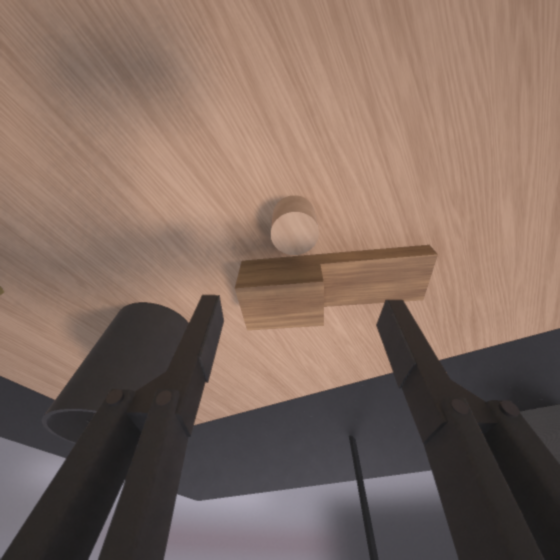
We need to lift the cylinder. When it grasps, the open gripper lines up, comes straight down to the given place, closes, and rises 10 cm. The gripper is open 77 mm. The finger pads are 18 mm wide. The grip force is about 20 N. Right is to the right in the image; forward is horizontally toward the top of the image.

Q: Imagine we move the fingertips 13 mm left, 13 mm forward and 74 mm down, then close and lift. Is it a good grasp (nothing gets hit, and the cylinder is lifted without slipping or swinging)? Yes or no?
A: Yes

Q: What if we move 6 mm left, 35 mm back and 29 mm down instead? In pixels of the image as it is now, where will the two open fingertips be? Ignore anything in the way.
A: (229, 315) and (345, 318)

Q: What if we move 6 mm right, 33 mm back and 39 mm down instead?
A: (248, 302) and (360, 305)
